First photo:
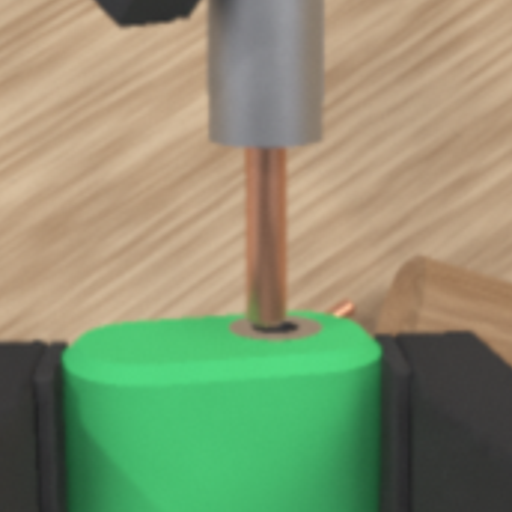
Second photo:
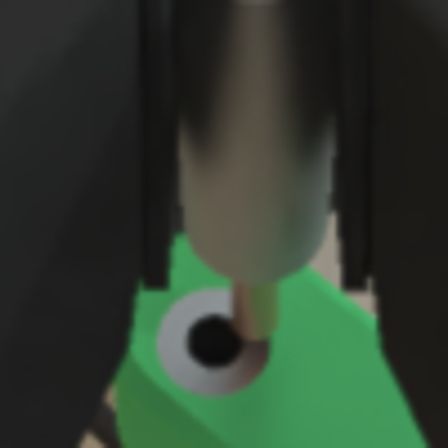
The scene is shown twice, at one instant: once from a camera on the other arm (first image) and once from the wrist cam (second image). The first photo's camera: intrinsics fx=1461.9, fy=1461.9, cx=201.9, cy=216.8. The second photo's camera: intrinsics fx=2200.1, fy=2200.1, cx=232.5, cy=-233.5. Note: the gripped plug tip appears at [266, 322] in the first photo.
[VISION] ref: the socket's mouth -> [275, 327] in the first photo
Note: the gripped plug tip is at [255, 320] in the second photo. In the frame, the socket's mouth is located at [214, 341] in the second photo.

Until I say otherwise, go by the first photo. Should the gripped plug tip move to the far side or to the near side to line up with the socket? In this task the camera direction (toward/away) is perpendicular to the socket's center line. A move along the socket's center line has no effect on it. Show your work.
The first photo: tip at [266, 322], socket at [275, 327]
The second photo: tip at [255, 320], socket at [214, 341]
Let g be the gap along the axis, d the offset away from the first photo's camera, and s the offset to the right in the first photo
s ≈ -0.9 mm
In the first photo it looks 0.5 mm out along the axis: 0.96 g + 0.28 d = 0.5
In the second photo it looks 3.3 mm across the axis (right is positive): -0.84 d - 0.54 s = 3.3
Solving: g = 1.5 mm, d = -3.4 mm
=> Far side

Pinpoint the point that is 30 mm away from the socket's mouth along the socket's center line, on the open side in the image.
[274, 23]

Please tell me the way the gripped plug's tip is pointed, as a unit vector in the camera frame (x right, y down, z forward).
[0.01, 0.98, 0.20]

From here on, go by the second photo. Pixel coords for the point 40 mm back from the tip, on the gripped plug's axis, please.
[256, 63]

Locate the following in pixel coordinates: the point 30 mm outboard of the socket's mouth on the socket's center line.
[209, 162]

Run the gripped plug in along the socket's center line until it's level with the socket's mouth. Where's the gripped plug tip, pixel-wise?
[255, 328]

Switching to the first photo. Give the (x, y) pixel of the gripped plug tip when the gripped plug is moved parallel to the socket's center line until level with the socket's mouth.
[266, 337]

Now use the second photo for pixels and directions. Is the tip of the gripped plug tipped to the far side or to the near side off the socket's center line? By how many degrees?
0°

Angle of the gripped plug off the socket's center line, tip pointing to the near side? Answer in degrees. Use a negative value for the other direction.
0

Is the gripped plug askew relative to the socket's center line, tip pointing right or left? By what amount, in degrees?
0°
